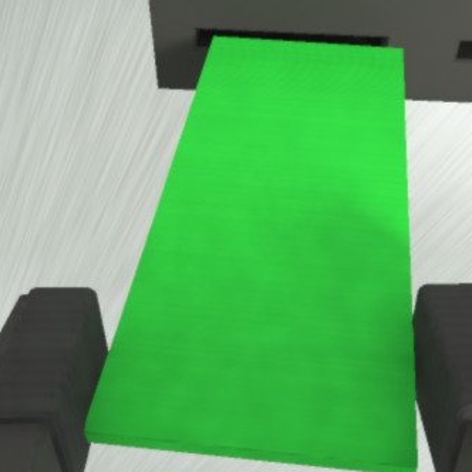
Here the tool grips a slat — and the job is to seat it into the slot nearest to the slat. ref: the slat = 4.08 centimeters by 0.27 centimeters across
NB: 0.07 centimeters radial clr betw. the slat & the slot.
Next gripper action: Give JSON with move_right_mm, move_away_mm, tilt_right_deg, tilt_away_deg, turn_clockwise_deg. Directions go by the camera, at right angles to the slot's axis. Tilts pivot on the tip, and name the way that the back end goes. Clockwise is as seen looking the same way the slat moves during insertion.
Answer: {"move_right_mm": -3.8, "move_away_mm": 0.9, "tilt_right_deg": 4, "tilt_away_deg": -2, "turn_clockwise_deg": 1}
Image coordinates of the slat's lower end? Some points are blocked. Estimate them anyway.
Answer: (307, 47)
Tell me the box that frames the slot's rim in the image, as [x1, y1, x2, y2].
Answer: [194, 29, 386, 56]
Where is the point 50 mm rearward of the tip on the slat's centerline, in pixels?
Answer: (284, 200)
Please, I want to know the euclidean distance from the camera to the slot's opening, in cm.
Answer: 15.6 cm
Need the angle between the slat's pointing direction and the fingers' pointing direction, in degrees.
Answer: 14°
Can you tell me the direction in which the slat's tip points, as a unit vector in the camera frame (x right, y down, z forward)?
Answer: [0.11, -0.76, 0.64]
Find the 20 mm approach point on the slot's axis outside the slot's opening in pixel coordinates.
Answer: (288, 90)
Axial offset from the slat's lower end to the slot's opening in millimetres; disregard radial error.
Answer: 4.1 mm
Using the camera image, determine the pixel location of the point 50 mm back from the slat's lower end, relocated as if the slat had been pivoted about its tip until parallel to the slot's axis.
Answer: (308, 192)
